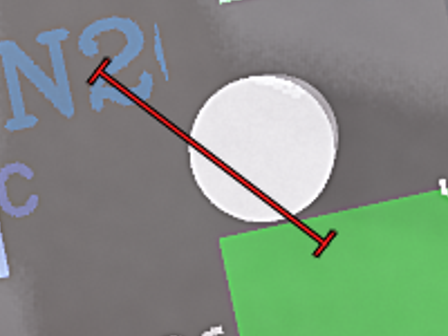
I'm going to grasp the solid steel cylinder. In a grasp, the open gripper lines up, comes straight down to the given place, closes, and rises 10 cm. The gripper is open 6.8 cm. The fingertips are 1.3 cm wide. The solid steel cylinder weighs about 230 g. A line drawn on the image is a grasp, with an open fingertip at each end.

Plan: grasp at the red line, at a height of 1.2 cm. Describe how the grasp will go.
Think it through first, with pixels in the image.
Open fingertips: (98, 71) and (324, 243)
Way in: clear.
The fingers overlap it by 2.6 cm from their tips.
Width at the pads: 3.0 cm
Once gripped, the pads press on it head-on.
Weight: about 230 g
Center of mass: (269, 142), 1.2 cm horizontally from the middle of where it's gripped
The pads can hold that.
Answer: It's held firmly, and lifts cleanly.
